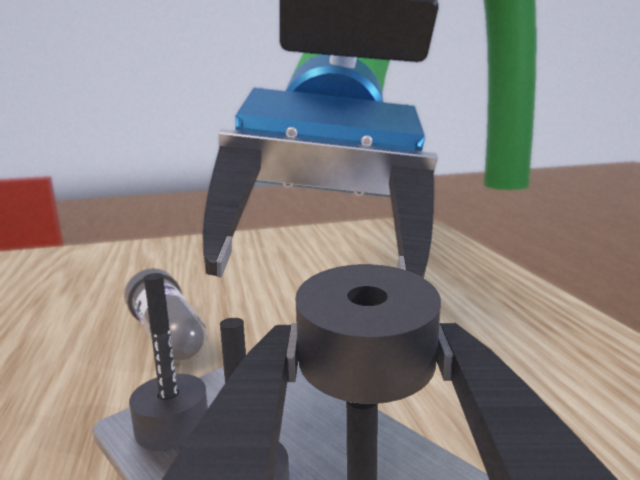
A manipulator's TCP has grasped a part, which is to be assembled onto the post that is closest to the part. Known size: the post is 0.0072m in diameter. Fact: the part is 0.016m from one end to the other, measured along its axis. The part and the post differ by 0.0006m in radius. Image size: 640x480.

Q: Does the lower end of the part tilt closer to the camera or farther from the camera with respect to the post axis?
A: farther
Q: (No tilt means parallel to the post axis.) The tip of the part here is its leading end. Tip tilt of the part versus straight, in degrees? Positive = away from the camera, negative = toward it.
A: +6°
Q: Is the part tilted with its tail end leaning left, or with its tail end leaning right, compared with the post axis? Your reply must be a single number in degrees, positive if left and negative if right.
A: -1
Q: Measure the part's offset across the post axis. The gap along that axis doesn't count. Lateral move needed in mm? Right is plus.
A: -1 mm
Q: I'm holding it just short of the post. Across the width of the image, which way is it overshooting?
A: To the right.
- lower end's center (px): (366, 357)
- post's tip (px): (362, 399)
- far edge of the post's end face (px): (362, 390)
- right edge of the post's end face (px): (378, 400)
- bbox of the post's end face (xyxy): [346, 390, 378, 409]
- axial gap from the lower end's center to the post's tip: 11 mm
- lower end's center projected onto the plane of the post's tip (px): (366, 399)
